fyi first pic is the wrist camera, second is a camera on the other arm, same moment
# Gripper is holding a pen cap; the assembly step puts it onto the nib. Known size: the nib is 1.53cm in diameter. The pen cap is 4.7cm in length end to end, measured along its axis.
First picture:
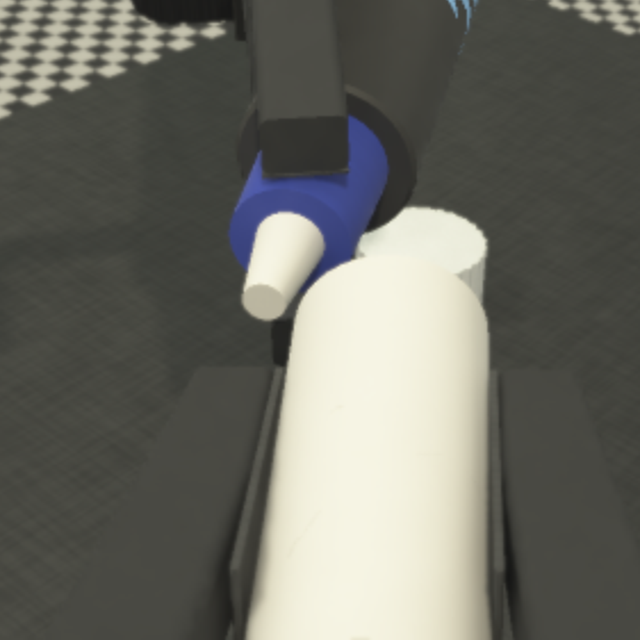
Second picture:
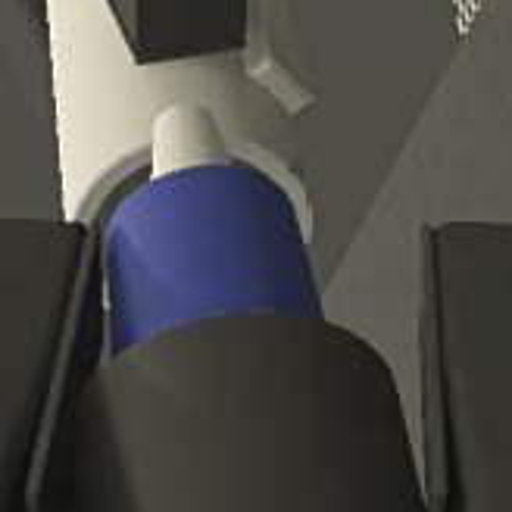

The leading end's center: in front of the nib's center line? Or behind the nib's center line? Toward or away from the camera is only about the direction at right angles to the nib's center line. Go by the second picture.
behind
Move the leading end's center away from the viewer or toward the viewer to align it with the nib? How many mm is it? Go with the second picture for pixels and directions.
13.8 mm toward
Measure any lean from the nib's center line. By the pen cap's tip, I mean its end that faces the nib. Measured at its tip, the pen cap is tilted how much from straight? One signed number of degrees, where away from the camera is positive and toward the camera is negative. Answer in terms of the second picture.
-9°
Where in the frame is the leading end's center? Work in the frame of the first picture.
[391, 331]
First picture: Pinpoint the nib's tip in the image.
[263, 302]
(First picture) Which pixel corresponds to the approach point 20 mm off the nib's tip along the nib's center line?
[206, 431]
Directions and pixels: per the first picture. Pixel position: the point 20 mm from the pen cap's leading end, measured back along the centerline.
[381, 470]
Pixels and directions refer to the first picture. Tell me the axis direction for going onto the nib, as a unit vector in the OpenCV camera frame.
[0.14, -0.49, 0.86]
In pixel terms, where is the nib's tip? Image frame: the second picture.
[185, 125]
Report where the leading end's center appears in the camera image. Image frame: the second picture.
[191, 234]
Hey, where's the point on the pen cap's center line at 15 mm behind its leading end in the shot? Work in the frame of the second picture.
[173, 125]
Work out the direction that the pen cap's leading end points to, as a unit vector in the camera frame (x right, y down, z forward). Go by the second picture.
[0.17, 0.48, -0.86]
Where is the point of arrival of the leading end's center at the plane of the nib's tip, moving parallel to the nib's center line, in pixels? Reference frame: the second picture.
[193, 249]
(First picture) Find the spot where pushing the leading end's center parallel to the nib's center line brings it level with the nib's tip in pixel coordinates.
[394, 322]
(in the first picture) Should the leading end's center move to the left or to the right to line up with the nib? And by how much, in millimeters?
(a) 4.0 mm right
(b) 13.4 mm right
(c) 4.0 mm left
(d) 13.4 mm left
d
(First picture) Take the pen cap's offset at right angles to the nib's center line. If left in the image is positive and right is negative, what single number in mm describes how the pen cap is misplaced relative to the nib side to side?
-13.4 mm
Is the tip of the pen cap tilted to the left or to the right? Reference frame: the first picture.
The tip is tilted to the left.
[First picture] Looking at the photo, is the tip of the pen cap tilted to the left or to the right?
To the left.
